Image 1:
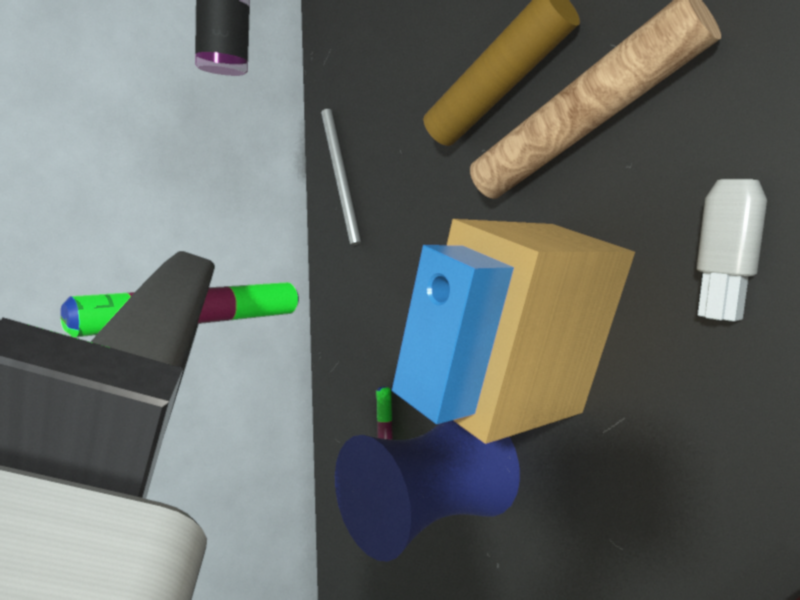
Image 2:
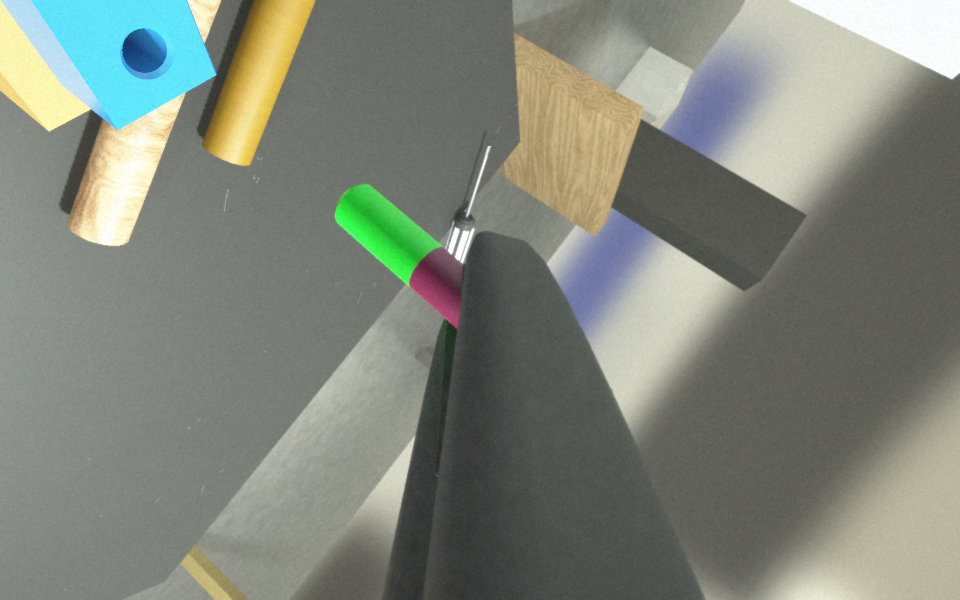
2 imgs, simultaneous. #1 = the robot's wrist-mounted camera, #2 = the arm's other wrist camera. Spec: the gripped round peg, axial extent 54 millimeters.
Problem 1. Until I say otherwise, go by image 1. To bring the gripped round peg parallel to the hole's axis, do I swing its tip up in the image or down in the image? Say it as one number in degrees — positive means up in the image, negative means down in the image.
-1
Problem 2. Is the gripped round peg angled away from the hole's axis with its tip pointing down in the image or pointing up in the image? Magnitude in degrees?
1 degree up
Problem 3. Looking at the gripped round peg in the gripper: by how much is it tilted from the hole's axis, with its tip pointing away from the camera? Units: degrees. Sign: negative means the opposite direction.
+4
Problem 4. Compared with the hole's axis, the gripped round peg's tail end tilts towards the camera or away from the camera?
towards
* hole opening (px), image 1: (438, 289)
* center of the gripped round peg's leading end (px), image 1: (292, 297)
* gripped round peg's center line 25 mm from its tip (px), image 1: (203, 305)
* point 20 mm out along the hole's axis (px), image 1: (391, 292)
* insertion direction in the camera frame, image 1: [0.75, -0.05, 0.66]
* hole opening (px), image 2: (148, 53)
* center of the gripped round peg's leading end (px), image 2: (349, 200)
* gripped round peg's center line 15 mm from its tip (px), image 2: (410, 253)
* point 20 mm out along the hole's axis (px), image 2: (217, 103)
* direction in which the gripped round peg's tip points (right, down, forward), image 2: [-0.74, -0.63, 0.25]
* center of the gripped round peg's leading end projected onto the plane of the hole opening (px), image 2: (148, 53)
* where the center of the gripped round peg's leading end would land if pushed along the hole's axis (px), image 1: (438, 289)
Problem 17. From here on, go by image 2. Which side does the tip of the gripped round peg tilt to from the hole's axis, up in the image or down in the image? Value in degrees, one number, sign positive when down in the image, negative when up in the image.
-4
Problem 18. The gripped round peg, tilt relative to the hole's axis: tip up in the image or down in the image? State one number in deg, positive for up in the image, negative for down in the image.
+4
